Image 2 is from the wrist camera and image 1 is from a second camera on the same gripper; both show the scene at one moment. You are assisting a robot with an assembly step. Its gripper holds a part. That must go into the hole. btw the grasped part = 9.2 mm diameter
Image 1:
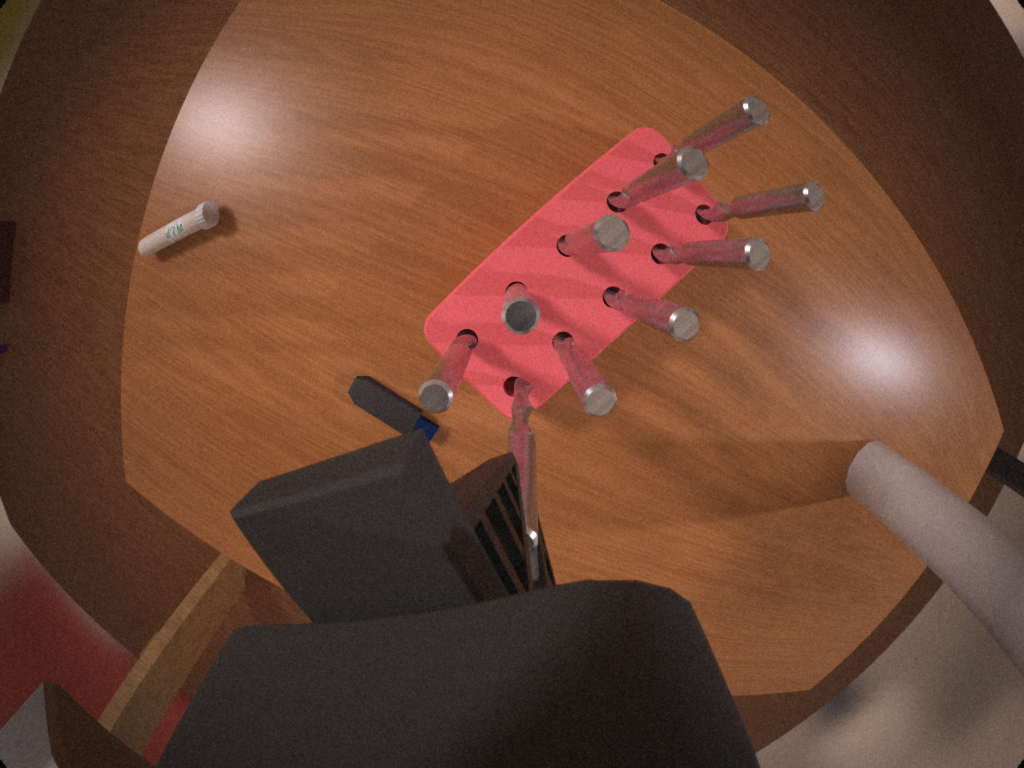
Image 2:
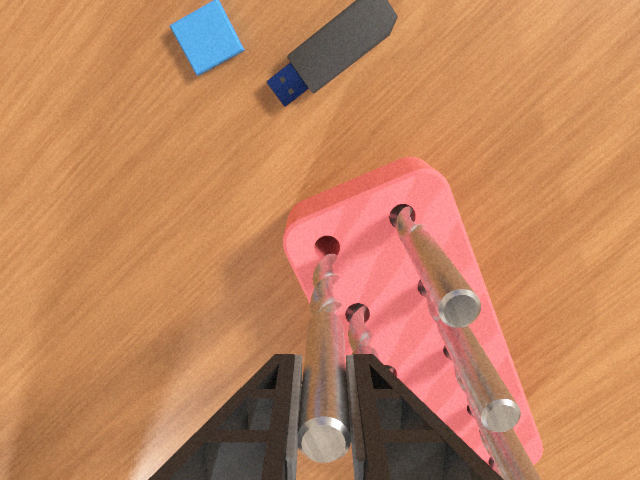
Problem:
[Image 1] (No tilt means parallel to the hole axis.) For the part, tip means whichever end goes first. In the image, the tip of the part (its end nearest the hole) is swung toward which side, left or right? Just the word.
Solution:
right
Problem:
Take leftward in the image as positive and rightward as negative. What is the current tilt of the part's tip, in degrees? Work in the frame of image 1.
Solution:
-3°
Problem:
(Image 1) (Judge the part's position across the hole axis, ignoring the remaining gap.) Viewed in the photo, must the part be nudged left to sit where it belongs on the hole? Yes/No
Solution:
Yes
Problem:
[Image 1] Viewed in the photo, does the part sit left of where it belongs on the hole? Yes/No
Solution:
No
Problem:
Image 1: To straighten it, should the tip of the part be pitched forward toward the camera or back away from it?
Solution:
The tip should be pitched back away from the camera.
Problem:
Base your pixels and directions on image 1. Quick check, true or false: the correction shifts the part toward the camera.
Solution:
False
